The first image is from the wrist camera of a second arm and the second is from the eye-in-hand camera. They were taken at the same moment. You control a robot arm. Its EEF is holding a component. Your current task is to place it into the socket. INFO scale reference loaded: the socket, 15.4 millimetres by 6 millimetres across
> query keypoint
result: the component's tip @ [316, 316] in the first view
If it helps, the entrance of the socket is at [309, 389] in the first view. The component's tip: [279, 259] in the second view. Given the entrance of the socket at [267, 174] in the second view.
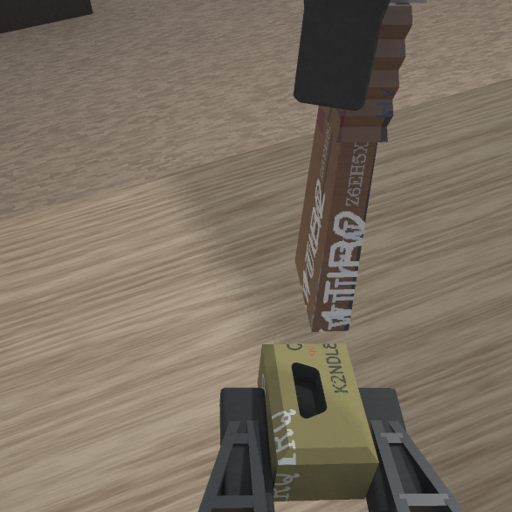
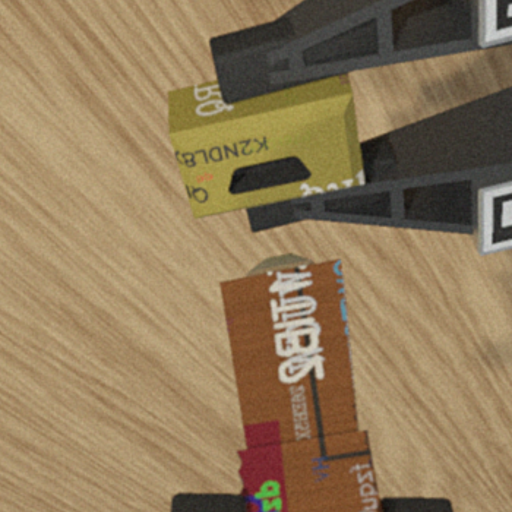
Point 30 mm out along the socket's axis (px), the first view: [333, 280]
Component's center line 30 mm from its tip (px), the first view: [338, 174]
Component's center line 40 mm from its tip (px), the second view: [304, 455]
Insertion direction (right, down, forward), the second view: [-0.01, -0.74, 0.67]
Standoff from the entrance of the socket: 21.1 mm
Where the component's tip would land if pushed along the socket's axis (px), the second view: [268, 182]
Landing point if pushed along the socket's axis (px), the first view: [301, 388]
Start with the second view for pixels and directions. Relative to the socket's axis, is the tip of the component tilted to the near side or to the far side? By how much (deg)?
Near side, 2.1 degrees
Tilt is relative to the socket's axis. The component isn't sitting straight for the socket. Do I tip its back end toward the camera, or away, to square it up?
Toward
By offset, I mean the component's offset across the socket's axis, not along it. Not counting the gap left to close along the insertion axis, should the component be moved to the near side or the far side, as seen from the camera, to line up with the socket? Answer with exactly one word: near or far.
near
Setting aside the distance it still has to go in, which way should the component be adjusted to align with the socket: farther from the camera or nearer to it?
Nearer
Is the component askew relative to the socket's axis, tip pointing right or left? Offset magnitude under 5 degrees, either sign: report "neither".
neither
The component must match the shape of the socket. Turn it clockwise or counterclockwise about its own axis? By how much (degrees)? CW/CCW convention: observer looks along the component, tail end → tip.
Clockwise, 0.3 degrees
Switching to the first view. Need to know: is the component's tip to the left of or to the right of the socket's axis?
Left
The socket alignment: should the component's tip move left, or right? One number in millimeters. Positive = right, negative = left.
+1.6
